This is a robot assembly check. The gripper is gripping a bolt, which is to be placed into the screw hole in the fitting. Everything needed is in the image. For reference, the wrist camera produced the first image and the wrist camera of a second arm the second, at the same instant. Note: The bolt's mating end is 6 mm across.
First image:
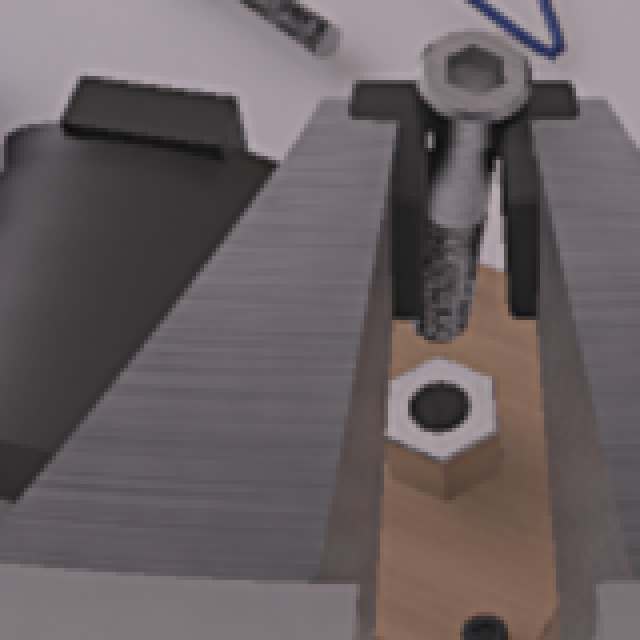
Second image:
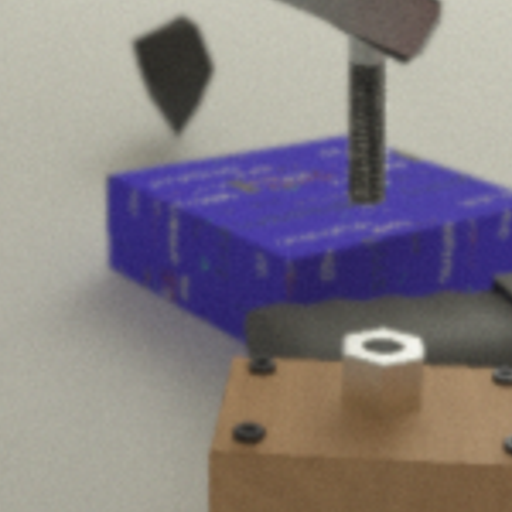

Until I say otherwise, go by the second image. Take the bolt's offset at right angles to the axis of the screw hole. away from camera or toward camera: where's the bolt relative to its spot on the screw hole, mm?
toward camera, 3.9 mm

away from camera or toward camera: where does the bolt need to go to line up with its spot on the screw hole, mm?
away from camera, 3.9 mm

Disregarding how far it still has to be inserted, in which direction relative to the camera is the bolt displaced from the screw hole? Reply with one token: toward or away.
toward

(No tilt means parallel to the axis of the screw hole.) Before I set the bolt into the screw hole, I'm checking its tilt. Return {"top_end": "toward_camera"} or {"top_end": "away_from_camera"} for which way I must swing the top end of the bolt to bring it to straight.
{"top_end": "away_from_camera"}

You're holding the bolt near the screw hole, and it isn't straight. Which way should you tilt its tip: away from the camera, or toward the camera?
toward

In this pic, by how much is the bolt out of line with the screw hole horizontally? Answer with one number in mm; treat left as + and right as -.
+3.6 mm

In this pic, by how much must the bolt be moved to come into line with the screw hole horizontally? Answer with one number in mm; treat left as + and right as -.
-3.6 mm

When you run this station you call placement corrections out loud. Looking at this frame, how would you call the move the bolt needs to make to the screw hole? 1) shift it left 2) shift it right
2
